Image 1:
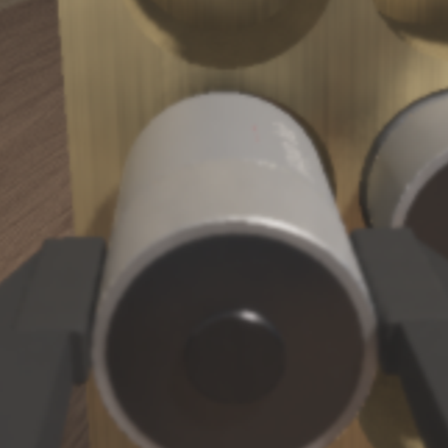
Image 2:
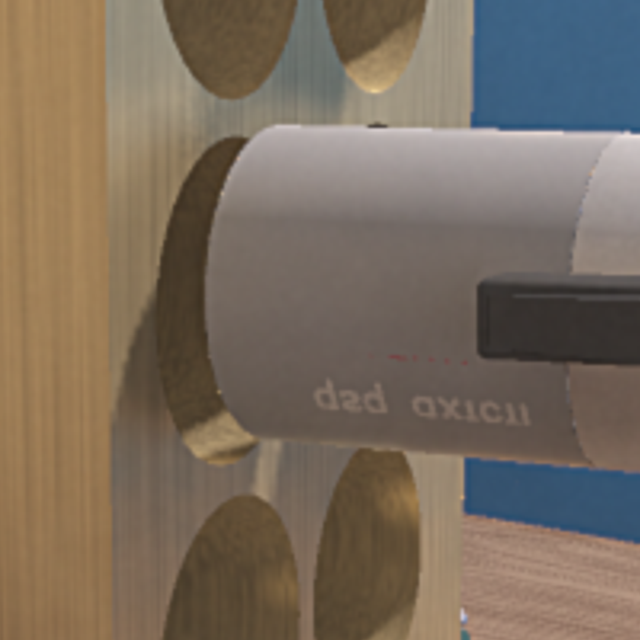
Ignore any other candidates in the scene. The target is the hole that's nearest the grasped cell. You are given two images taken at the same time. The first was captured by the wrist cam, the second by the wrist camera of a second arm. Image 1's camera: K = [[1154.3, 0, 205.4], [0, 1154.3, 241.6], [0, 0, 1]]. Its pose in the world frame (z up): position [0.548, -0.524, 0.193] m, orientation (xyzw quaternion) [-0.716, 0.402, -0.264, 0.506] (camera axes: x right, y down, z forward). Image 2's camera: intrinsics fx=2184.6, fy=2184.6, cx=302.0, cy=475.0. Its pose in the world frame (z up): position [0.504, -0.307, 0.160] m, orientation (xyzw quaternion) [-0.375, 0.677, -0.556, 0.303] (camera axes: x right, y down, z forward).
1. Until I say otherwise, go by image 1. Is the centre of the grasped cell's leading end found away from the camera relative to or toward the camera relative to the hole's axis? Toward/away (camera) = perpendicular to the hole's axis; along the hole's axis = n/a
Toward
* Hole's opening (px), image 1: [232, 194]
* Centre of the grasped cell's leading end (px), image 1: [222, 191]
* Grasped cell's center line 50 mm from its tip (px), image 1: [231, 315]
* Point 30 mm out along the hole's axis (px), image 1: [238, 259]
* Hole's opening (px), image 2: [233, 302]
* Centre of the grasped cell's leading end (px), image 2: [273, 283]
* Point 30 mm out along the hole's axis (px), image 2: [497, 318]
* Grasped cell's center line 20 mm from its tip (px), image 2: [450, 293]
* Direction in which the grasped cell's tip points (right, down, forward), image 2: [-0.91, -0.09, 0.41]
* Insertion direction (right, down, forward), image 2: [-0.91, -0.09, 0.41]
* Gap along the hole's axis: 5.5 mm
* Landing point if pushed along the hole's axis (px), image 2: [226, 280]
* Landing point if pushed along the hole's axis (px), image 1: [221, 180]
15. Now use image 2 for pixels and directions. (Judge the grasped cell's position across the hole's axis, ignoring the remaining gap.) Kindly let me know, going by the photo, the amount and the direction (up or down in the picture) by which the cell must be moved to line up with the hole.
Down, 2.3 mm
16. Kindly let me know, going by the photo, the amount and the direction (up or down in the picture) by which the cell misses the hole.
Up, 2.3 mm
